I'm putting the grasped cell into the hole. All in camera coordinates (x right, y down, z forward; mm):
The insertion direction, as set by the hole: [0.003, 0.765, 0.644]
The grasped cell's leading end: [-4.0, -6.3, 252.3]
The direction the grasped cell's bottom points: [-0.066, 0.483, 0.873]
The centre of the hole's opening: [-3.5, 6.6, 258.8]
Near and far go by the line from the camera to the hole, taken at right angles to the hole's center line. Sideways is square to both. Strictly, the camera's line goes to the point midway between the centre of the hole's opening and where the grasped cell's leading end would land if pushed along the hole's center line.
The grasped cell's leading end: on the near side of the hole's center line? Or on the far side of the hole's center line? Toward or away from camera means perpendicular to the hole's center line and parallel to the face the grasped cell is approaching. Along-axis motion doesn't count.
Far side
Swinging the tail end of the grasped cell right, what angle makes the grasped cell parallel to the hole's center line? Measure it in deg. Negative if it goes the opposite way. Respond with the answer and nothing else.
-3
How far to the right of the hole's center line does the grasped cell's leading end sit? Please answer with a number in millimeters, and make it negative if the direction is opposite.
0
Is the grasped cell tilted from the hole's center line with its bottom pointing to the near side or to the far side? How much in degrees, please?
21° to the far side
